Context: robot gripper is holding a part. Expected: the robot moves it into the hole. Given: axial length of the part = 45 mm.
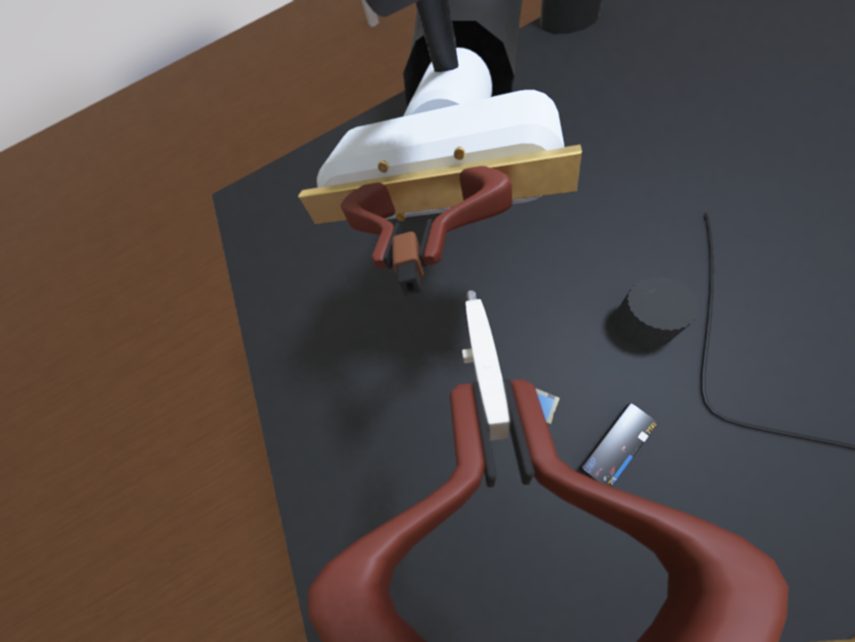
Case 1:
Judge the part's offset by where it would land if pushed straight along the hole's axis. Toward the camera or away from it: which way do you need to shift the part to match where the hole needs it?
Away
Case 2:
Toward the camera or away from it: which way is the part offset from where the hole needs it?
Toward
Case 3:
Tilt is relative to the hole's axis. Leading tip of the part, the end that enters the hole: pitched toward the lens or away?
Away
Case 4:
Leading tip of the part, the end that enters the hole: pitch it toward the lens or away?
Toward the lens
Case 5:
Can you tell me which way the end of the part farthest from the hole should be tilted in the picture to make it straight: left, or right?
Right
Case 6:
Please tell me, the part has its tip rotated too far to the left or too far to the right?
Too far to the right.
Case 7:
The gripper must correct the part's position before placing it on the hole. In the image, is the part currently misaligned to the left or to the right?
To the right
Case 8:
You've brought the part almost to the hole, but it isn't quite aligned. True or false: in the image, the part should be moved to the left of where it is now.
True
